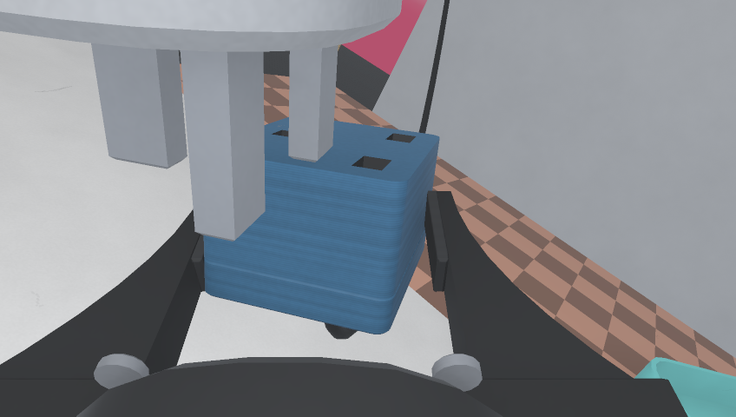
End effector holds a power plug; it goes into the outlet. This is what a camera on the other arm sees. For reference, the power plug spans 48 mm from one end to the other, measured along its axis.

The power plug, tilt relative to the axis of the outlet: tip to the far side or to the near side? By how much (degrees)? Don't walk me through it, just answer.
far side, 6 degrees

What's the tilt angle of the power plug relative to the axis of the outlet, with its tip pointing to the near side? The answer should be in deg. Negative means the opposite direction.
-6

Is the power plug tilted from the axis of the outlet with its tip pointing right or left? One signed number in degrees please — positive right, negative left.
1

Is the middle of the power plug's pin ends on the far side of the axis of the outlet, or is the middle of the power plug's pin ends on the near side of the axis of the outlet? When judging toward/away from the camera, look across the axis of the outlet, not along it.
near side

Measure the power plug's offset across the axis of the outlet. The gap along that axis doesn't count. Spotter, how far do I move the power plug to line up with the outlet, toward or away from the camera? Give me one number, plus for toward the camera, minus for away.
-28.2 mm

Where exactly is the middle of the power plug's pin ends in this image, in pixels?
[204, 170]

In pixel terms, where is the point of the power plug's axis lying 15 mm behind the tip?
[195, 39]

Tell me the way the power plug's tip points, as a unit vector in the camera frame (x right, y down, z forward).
[-0.08, 0.89, 0.44]

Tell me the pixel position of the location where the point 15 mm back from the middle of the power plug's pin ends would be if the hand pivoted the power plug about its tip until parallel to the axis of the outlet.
[201, 38]

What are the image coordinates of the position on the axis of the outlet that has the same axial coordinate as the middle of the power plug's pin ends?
[337, 131]

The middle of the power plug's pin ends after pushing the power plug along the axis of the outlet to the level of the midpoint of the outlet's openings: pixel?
[204, 184]
